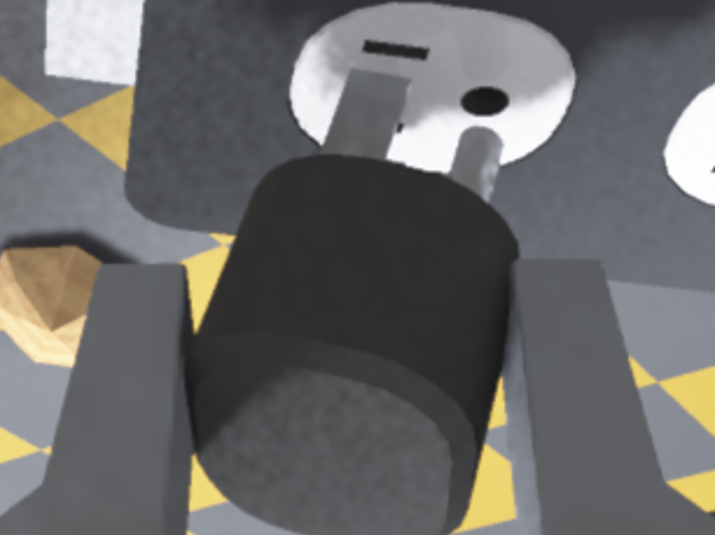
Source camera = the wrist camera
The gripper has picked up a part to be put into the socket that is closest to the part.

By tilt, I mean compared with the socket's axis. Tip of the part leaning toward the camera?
No
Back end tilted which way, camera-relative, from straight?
Toward the camera.
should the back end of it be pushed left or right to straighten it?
right
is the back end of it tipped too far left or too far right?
left
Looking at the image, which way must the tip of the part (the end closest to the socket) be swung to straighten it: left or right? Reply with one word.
left
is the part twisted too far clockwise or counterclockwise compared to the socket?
counterclockwise
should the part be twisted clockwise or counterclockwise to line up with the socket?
clockwise
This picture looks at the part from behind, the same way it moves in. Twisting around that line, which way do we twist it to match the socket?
Clockwise.
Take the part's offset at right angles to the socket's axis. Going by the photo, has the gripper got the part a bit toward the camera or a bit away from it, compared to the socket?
A bit away from the camera, 1 mm.
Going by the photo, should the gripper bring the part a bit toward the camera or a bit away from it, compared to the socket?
A bit toward the camera, 1 mm.
